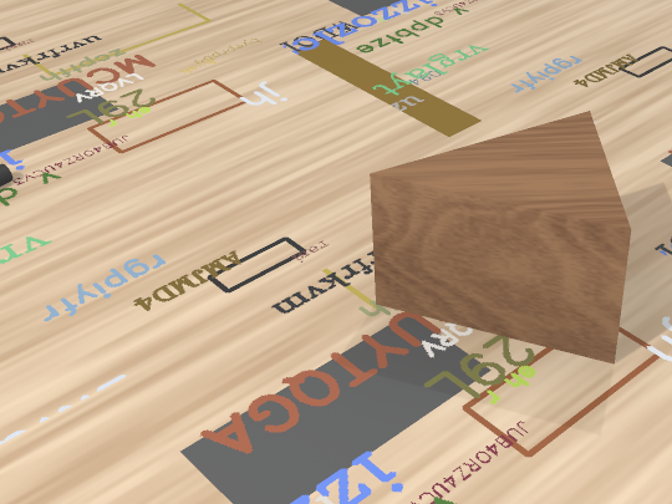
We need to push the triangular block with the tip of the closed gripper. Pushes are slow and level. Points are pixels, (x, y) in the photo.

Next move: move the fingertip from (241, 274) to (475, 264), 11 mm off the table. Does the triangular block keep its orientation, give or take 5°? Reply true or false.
true
